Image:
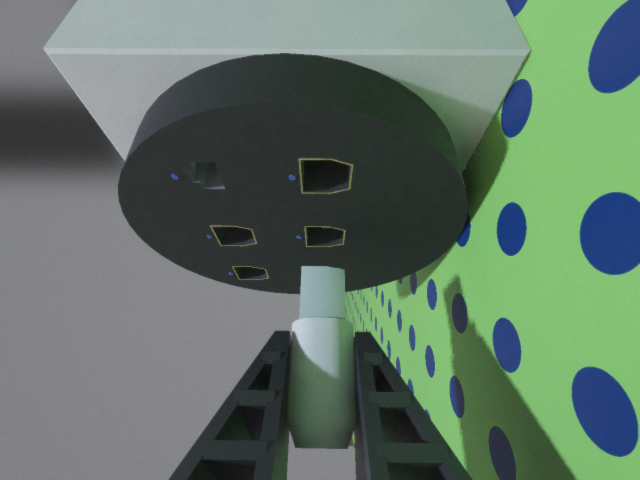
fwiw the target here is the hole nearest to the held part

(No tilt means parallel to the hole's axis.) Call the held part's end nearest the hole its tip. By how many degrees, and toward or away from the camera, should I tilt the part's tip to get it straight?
2 degrees, toward the camera.
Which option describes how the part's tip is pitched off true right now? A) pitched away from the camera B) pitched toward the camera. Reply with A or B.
A
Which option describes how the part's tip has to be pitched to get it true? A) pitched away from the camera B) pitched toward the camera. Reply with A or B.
B
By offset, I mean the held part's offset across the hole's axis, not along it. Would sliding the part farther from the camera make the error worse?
No
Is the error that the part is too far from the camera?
No
